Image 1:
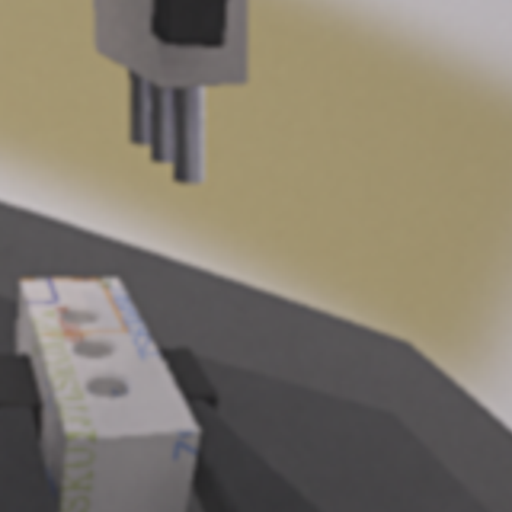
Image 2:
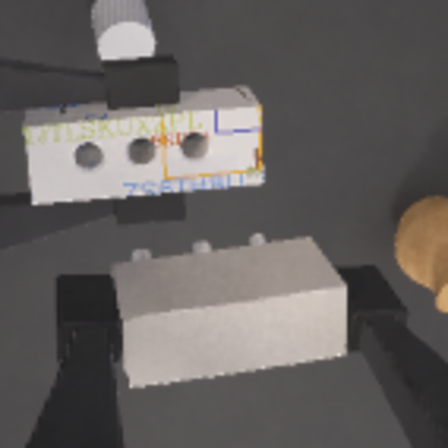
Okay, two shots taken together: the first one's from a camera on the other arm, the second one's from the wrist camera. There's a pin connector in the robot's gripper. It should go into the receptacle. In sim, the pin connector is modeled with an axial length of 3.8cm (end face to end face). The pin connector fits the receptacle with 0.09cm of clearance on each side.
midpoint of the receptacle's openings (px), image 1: (92, 346)
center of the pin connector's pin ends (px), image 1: (164, 159)
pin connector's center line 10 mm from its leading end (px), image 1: (164, 97)
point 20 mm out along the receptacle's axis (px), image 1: (100, 228)
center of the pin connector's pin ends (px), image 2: (201, 252)
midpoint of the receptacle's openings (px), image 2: (142, 152)
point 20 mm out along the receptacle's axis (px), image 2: (150, 185)
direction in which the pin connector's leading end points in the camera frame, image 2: [0.00, -0.26, 0.97]
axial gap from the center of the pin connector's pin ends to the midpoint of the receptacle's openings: 28.4 mm
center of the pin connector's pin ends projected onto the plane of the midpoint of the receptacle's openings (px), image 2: (183, 197)
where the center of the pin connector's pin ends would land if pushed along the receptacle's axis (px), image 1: (149, 320)

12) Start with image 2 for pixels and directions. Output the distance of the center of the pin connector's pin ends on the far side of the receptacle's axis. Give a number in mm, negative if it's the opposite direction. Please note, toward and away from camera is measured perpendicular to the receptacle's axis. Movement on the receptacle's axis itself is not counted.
13.5

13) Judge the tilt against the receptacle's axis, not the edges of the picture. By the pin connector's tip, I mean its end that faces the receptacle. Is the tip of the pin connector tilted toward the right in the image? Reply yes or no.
no

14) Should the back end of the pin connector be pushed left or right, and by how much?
Left, 2°

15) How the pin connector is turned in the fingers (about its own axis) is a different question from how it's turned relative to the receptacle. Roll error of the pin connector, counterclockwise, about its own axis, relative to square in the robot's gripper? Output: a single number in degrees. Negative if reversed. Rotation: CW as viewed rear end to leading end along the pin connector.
7

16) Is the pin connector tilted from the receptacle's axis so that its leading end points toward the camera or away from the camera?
away

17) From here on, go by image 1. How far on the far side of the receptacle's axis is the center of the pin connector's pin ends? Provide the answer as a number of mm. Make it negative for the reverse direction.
11.7

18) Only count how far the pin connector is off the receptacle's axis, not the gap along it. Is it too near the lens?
No

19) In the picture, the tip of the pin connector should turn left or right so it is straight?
left

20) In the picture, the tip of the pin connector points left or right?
right
